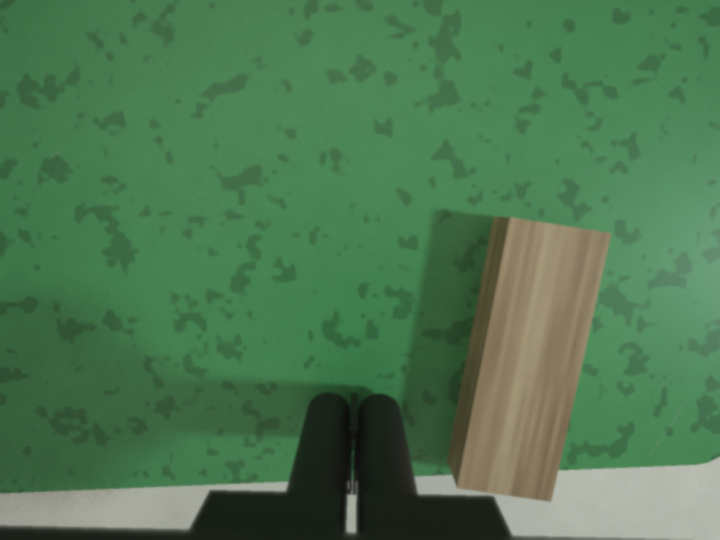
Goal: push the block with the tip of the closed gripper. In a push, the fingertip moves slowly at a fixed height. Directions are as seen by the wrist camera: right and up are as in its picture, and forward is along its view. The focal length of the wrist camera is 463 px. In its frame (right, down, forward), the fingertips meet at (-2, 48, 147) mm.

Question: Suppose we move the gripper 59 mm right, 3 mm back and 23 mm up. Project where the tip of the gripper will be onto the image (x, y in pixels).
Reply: (541, 349)

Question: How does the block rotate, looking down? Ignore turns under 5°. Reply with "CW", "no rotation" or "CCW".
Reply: CCW
